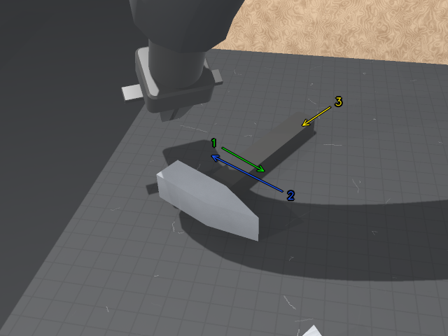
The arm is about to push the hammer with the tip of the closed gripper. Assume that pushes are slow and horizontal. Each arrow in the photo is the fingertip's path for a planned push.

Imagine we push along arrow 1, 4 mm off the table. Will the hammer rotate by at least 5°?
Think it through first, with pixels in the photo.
The push goes from (222, 147) to (263, 171).
In the photo, it goes mostly right.
The center of mass is at (208, 193). Projected to the push's height, it's at (208, 201).
The push's line passes above the center of mass.
Pushing right, above the center of mass, turns it clockwise.
Answer: Yes
